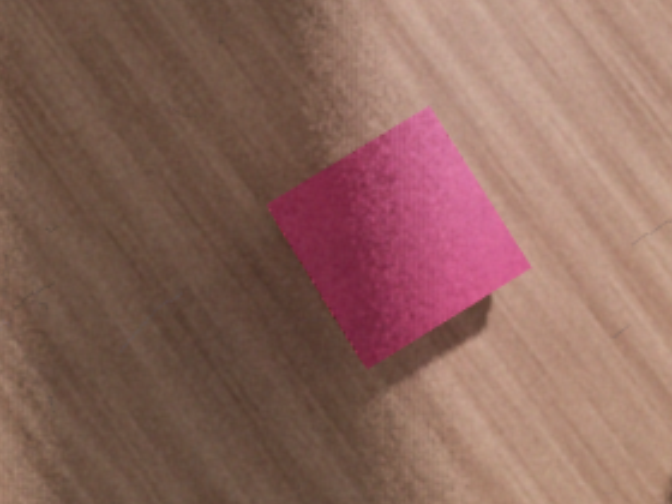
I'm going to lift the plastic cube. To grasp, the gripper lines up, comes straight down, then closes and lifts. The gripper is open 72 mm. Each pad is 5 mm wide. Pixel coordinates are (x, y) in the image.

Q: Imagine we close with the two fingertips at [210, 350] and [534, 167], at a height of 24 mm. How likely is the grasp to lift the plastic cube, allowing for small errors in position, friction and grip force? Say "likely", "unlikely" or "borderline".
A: likely
